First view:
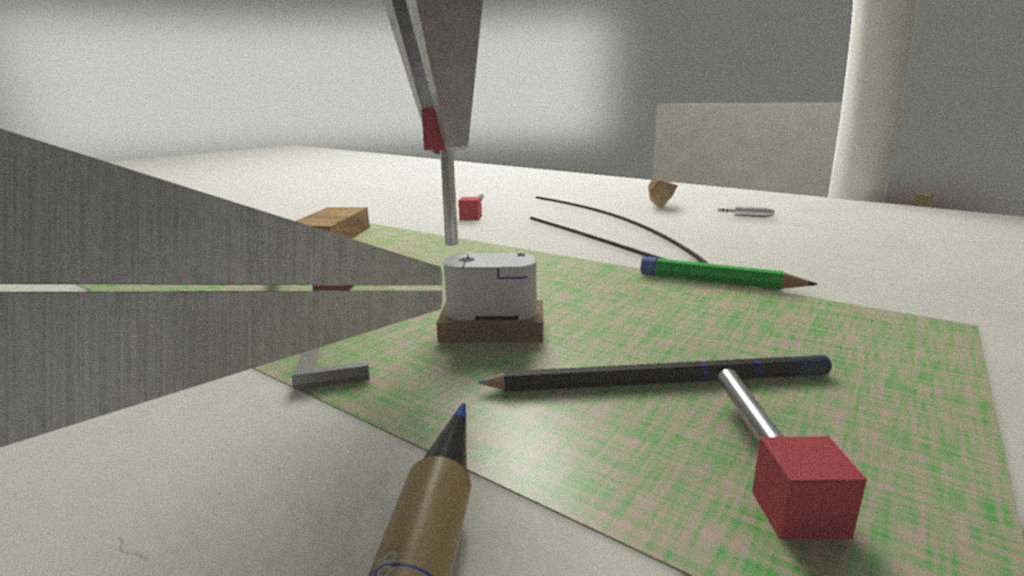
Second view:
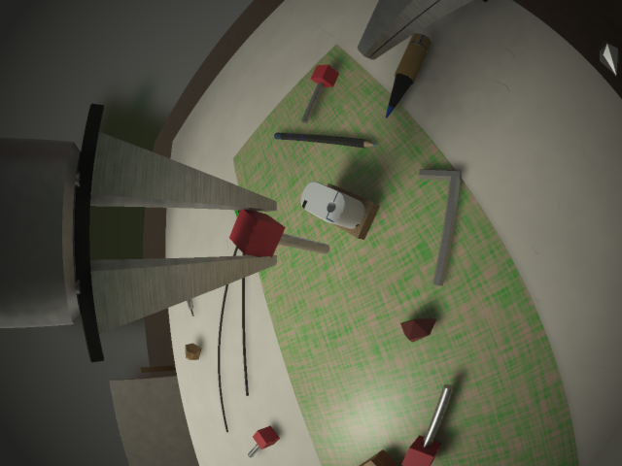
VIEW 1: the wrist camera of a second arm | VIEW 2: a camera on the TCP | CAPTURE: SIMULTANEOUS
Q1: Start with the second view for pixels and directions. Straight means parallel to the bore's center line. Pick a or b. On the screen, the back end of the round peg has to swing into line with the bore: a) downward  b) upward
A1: a
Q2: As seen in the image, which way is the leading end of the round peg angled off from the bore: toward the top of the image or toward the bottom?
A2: bottom
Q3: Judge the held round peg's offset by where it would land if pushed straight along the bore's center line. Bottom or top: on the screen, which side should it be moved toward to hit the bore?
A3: top
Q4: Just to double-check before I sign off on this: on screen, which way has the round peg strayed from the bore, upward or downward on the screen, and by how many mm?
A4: Downward, 27.9 mm
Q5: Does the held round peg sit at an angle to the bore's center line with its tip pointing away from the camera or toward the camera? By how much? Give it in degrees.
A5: 1° toward
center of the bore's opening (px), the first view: [466, 259]
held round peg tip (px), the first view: [451, 244]
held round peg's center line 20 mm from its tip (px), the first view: [449, 204]
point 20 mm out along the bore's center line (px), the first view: [464, 216]
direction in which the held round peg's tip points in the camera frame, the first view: [0.01, 0.93, 0.37]
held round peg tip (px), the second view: [325, 249]
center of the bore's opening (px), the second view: [331, 207]
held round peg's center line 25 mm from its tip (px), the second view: [299, 243]
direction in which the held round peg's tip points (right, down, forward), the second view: [0.67, 0.19, 0.72]
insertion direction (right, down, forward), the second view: [0.67, 0.15, 0.73]
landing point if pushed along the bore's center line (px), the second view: [326, 249]
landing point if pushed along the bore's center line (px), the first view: [451, 244]
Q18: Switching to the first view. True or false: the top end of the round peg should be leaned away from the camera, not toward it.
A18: True
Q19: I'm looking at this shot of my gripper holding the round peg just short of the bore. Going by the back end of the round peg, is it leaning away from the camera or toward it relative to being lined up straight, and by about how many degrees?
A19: Toward the camera, 2°
